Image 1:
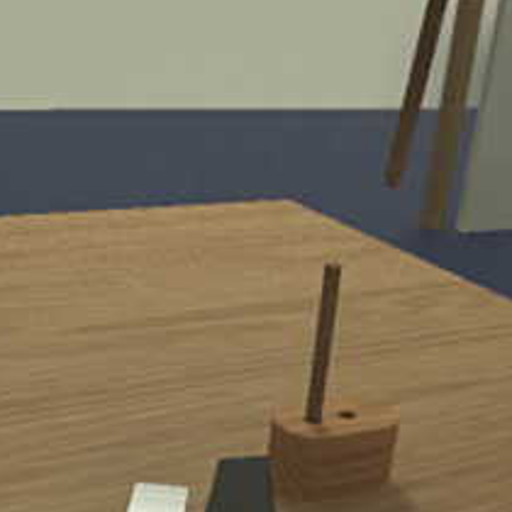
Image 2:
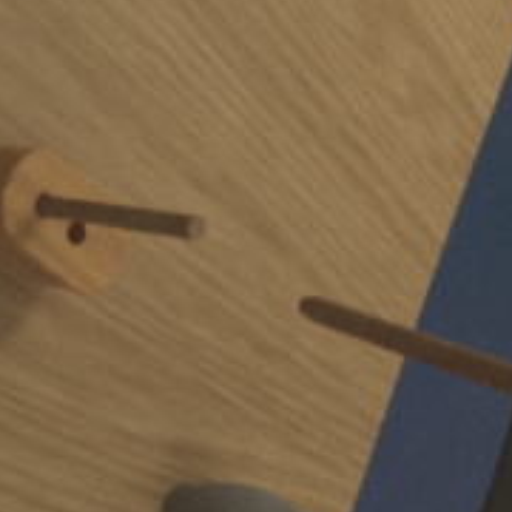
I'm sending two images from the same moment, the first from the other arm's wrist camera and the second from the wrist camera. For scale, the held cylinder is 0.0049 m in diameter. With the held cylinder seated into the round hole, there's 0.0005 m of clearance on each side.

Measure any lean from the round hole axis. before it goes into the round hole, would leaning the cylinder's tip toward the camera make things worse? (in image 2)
no
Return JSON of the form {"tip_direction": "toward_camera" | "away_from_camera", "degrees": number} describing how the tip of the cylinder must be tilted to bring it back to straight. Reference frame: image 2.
{"tip_direction": "toward_camera", "degrees": 2}
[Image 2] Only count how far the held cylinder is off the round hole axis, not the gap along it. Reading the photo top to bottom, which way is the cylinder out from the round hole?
Toward the bottom
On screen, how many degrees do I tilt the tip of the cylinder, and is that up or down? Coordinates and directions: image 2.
7°, down
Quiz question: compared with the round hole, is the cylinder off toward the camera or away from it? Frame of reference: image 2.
Toward it
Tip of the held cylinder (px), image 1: (391, 186)
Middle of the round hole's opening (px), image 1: (346, 414)
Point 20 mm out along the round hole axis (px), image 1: (355, 355)
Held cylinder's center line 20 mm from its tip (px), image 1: (410, 111)
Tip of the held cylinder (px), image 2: (303, 304)
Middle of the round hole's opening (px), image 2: (76, 233)
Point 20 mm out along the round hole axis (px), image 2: (133, 243)
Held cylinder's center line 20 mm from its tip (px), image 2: (389, 335)
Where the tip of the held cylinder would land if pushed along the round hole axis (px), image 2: (58, 256)
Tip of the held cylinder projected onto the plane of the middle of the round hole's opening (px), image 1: (354, 425)
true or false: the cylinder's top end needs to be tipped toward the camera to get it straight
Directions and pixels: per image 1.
false
